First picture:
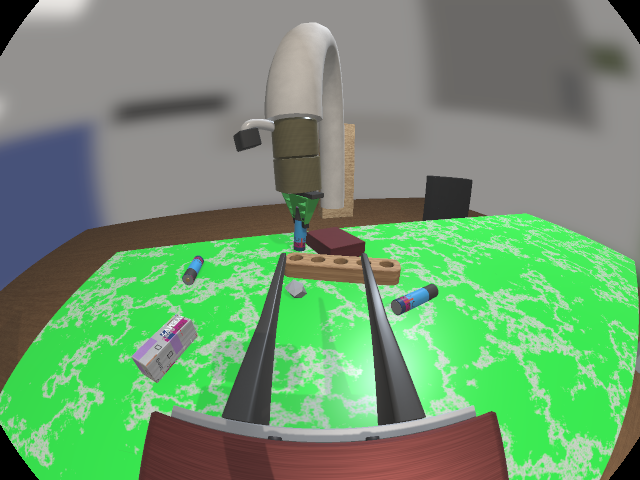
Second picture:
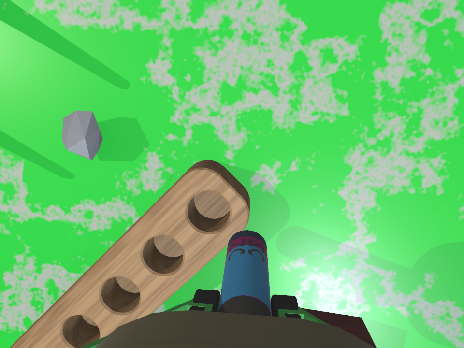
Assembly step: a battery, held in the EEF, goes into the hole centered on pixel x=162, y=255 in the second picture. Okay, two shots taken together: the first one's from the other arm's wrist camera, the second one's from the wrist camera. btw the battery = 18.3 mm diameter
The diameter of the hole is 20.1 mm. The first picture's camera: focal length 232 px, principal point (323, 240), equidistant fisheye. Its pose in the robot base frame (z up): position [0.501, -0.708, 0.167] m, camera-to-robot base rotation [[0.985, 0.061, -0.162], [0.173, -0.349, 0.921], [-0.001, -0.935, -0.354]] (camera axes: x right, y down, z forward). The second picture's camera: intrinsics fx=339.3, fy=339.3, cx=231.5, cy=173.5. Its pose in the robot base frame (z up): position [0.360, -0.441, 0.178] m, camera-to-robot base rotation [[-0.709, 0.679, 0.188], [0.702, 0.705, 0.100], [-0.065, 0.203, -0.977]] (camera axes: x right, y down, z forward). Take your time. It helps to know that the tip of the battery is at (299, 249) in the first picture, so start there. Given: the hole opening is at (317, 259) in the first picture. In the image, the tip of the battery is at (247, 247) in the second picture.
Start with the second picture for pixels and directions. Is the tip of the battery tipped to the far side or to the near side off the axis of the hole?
Near side

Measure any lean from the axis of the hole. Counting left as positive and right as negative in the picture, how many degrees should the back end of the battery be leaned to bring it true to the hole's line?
2.2°

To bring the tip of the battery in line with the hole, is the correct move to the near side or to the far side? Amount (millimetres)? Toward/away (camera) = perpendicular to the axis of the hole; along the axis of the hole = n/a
Far side, 19.1 mm

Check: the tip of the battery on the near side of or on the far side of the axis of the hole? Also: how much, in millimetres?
Near side, 19.1 mm

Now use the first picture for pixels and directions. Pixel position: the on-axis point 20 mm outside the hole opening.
(317, 245)

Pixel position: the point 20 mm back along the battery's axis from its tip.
(300, 236)

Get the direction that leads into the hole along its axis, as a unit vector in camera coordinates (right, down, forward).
[0.00, 0.94, 0.35]

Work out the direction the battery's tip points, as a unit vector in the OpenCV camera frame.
[-0.09, 0.95, 0.29]

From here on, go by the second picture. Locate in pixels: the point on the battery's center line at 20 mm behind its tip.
(246, 272)

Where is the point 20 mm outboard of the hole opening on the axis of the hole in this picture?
(150, 276)

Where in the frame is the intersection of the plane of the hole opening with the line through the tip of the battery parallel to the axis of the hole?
(247, 245)

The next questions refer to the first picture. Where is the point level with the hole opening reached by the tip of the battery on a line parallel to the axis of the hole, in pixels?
(299, 250)
